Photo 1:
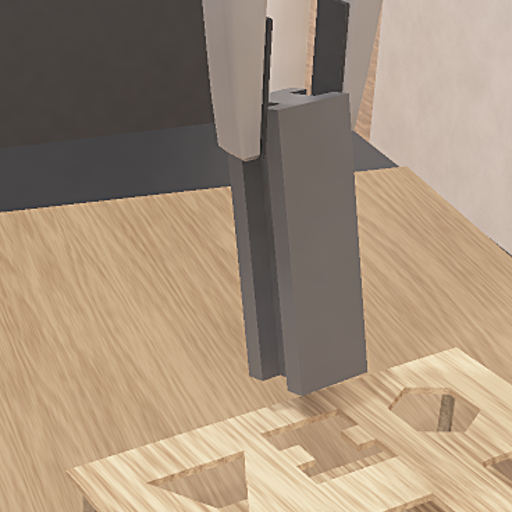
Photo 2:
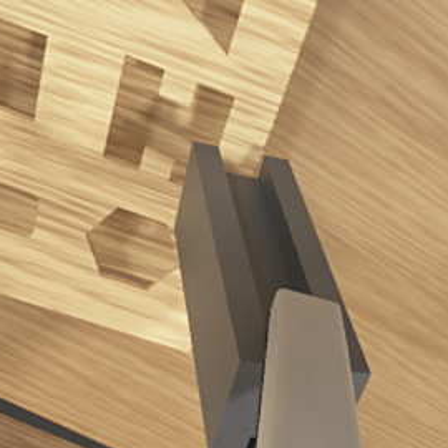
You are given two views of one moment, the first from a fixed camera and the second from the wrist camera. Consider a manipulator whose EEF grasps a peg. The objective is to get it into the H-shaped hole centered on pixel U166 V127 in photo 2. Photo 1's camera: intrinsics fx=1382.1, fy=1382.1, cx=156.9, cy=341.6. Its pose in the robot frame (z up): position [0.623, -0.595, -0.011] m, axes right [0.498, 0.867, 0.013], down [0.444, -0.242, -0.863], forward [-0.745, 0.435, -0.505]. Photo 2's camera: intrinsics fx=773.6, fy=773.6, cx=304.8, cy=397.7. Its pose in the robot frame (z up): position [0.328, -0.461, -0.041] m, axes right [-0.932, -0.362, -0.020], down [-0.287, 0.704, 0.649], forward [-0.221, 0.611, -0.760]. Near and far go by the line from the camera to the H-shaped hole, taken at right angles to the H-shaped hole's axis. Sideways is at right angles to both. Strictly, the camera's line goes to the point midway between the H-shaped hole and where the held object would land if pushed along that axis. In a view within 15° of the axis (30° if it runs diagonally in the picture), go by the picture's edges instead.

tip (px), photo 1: (307, 374)
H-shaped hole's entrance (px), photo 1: (328, 444)
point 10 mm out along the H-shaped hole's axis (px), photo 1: (330, 418)
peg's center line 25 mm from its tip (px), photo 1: (301, 301)
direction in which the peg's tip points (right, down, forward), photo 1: [0.11, 0.94, 0.32]
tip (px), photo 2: (230, 194)
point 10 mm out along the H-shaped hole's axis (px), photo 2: (161, 141)
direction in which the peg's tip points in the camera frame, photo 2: [-0.20, -0.69, 0.69]
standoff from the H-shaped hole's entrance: 12 mm
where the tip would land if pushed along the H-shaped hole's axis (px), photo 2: (233, 176)
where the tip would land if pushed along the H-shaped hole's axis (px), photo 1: (305, 405)
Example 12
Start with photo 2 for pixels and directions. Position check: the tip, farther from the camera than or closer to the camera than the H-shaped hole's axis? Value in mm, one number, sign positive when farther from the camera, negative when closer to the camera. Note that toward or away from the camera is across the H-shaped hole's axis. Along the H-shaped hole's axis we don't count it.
+7
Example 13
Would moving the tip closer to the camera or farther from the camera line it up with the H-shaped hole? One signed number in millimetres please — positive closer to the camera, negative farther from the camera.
+7
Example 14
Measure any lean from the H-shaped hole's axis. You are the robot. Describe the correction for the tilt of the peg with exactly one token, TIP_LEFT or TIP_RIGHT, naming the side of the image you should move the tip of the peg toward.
TIP_RIGHT
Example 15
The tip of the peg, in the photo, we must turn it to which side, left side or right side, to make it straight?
right
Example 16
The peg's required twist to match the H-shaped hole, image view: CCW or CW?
CW
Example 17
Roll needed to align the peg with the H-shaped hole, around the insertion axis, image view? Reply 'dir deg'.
cw 4
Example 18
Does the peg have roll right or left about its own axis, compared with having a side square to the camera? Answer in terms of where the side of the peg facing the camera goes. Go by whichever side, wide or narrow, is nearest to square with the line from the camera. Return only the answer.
right
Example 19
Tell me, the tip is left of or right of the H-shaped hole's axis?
right
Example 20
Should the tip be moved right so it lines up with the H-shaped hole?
no
